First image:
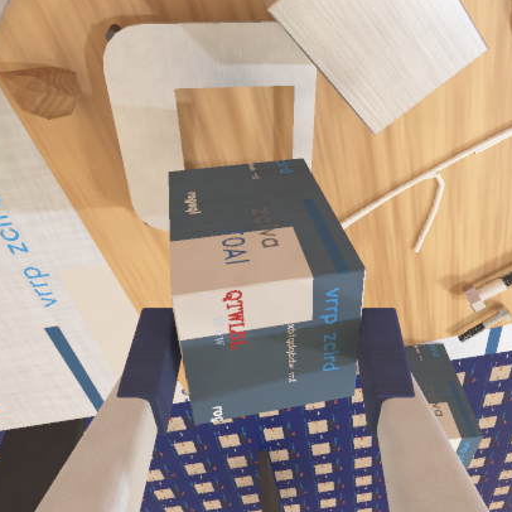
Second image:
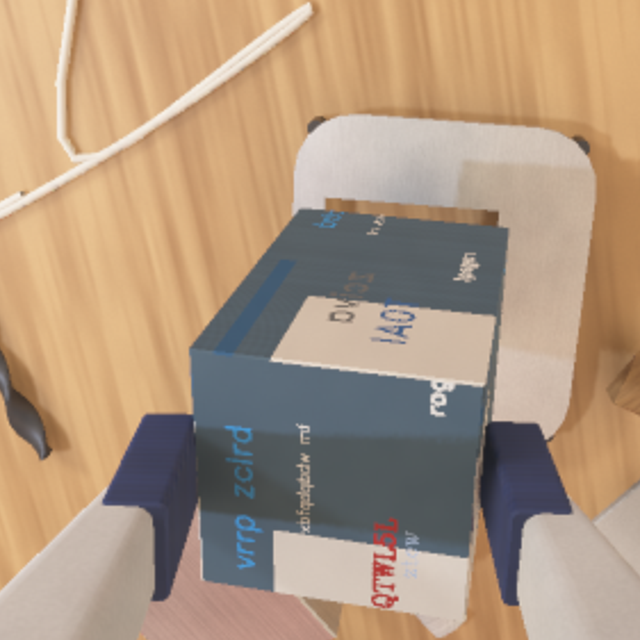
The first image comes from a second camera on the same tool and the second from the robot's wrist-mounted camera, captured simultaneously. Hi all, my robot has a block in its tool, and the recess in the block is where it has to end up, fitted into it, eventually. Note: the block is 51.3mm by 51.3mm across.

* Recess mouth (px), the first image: (237, 140)
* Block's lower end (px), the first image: (241, 221)
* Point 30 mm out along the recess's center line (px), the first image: (239, 174)
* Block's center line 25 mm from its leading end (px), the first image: (250, 256)
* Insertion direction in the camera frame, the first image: [-0.10, -0.62, 0.78]
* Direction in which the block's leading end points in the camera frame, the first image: [-0.20, -0.53, 0.83]
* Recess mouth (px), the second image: (406, 286)
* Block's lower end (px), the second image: (399, 311)
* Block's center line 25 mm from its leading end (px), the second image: (381, 360)
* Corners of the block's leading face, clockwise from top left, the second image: (300, 207), (509, 227), (492, 410), (301, 387)
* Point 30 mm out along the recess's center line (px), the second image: (400, 322)
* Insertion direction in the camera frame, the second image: [0.06, -0.28, 0.96]
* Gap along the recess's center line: 48.9 mm
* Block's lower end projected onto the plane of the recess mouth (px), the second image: (409, 254)
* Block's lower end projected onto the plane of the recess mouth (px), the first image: (237, 160)
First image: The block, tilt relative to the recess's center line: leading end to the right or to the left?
Left
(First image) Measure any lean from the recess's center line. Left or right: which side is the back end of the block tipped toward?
Right
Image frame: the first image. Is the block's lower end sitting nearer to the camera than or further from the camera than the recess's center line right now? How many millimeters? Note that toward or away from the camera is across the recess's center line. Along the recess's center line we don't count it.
10.5 mm further
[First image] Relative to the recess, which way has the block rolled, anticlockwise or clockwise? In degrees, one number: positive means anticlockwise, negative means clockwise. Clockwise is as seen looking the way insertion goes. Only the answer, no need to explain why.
+0.9
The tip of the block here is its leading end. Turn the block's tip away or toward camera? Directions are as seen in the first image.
toward
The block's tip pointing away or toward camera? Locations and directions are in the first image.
away
